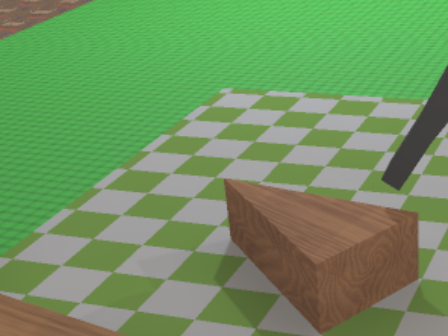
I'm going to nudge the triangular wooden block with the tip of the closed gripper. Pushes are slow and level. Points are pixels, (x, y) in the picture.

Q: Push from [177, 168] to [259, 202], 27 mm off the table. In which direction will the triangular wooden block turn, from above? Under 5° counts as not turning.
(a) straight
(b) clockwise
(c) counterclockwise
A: a
